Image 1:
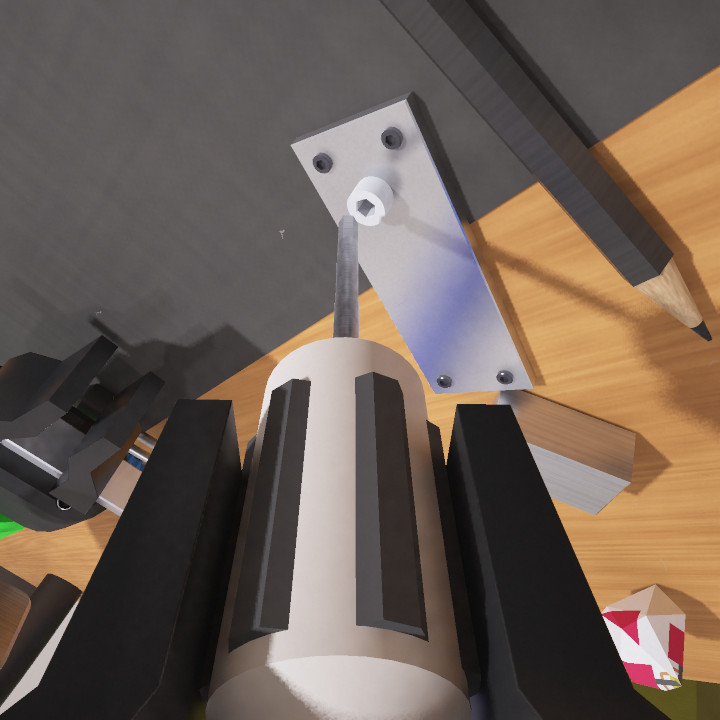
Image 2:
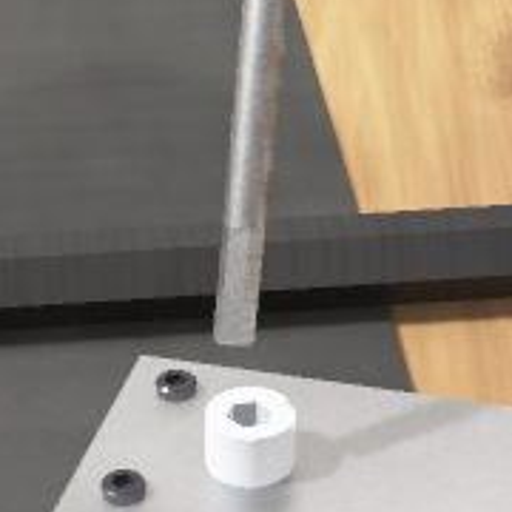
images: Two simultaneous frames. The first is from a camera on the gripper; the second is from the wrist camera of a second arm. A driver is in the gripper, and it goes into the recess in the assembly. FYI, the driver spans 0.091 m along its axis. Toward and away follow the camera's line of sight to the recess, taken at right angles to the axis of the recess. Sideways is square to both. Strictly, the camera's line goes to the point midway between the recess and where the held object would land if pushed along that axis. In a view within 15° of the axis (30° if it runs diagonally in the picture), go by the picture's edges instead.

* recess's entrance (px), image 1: (365, 208)
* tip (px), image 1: (348, 222)
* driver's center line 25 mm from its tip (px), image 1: (347, 287)
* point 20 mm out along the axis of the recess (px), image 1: (326, 269)
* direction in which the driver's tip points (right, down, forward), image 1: [-0.01, -0.60, 0.80]
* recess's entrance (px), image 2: (250, 412)
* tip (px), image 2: (233, 343)
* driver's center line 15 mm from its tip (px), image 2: (249, 166)
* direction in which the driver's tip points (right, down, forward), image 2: [-0.09, 0.95, 0.29]
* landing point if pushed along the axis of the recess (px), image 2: (233, 411)
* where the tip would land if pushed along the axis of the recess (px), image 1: (361, 202)

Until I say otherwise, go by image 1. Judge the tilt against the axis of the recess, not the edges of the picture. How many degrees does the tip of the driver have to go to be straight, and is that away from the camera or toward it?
21°, toward the camera

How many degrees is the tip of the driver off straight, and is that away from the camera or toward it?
21°, away from the camera

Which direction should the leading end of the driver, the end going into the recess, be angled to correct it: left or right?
right

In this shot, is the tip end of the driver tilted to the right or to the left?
It's tilted to the left.
